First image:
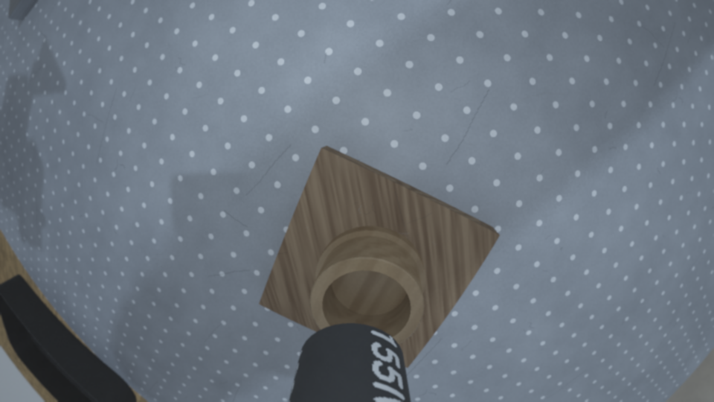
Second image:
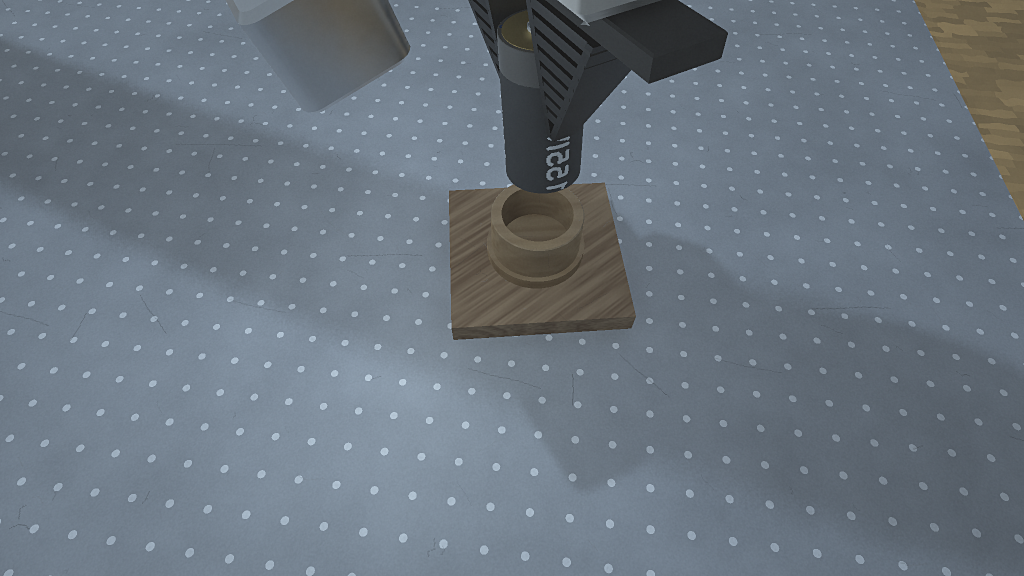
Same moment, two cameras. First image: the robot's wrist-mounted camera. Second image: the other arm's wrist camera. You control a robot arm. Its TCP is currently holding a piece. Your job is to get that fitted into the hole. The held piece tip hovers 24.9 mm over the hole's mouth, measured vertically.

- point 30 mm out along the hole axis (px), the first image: (355, 377)
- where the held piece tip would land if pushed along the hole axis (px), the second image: (539, 215)
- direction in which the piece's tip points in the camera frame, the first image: [0.01, -0.24, 0.97]
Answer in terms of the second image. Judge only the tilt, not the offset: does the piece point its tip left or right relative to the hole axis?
right
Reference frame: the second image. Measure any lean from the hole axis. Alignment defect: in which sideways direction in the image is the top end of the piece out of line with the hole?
Left
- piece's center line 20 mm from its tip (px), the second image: (543, 120)
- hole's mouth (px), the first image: (366, 309)
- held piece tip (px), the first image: (351, 362)
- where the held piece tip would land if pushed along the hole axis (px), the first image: (361, 309)
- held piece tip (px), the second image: (543, 168)
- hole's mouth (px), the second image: (537, 213)
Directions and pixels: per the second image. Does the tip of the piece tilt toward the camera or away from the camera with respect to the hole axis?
toward
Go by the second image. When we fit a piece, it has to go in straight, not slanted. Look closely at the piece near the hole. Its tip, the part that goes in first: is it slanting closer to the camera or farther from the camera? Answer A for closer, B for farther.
A
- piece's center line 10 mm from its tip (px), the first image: (350, 391)
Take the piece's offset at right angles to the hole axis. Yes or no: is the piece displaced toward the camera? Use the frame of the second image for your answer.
Yes
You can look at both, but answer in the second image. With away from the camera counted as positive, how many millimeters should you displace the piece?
1.4 mm
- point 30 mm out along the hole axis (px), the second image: (541, 155)
